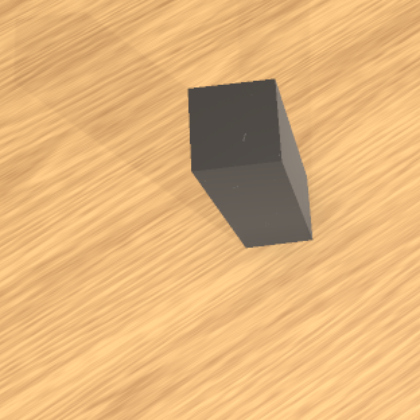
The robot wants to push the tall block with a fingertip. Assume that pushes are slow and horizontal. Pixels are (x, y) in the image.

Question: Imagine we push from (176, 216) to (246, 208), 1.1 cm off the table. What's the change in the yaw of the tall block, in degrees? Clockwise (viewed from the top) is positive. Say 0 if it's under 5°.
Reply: 0
